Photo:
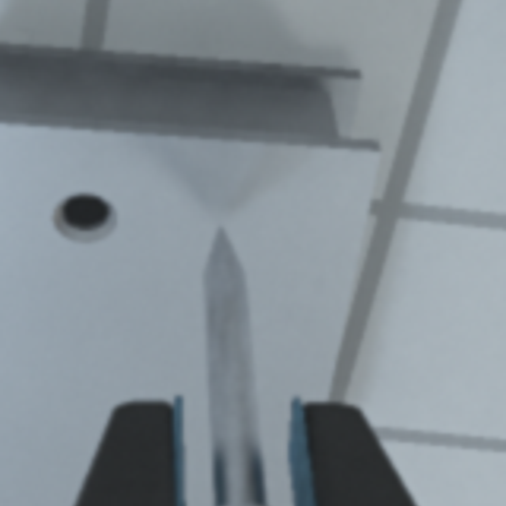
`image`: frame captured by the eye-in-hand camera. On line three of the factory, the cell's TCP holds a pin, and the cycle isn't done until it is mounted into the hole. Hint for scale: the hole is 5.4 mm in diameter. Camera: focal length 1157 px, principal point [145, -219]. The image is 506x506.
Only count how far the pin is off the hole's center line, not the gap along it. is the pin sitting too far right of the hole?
yes
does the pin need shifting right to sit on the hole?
no
